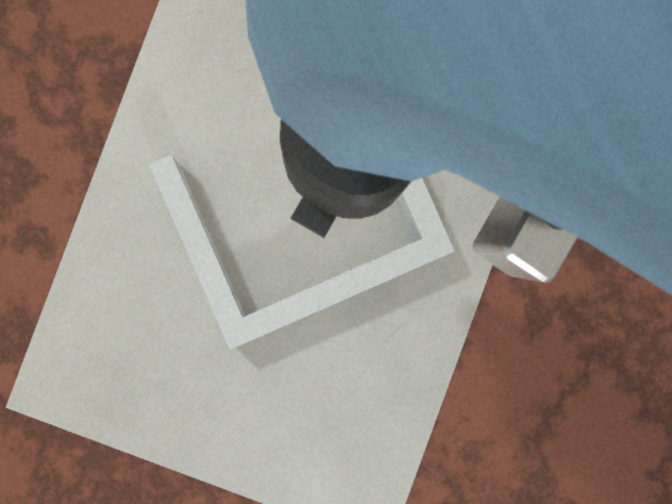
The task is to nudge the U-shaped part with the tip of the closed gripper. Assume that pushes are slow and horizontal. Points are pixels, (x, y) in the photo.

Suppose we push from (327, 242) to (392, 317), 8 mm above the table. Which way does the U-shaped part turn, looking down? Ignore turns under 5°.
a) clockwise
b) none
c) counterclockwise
b
